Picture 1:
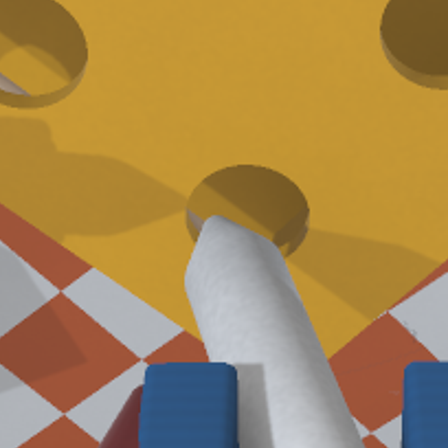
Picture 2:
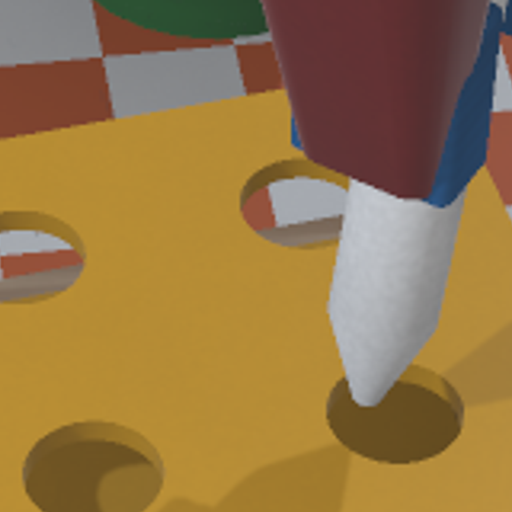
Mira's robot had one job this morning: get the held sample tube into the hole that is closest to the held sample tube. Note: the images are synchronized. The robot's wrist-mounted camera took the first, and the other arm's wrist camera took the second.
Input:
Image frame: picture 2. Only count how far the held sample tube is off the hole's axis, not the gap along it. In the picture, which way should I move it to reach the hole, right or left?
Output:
right
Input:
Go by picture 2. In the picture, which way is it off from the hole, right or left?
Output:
left
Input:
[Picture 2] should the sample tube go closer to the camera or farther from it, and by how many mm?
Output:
farther from the camera, 1.9 mm
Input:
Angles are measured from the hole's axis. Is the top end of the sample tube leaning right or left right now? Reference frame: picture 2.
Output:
Right
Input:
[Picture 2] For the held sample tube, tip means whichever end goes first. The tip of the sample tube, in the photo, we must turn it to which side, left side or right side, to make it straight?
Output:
right
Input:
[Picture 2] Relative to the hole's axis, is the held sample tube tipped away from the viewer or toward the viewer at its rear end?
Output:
away
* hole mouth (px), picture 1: (247, 217)
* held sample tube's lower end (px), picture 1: (215, 225)
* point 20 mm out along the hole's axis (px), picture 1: (240, 351)
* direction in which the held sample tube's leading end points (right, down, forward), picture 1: [-0.22, -0.62, 0.75]
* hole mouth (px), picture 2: (395, 411)
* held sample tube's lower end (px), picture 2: (366, 398)
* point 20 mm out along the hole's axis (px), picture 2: (410, 237)
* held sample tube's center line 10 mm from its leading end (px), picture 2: (386, 295)
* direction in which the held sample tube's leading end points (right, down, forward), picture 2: [-0.14, 0.74, 0.66]
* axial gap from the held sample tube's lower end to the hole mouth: 0.0033 m
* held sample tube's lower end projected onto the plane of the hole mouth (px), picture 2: (363, 426)
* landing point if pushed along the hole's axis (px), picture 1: (217, 205)
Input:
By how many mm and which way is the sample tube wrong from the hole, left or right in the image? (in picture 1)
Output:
2.9 mm left
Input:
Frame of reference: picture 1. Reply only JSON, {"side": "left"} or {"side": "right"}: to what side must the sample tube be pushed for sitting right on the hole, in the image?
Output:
{"side": "right"}
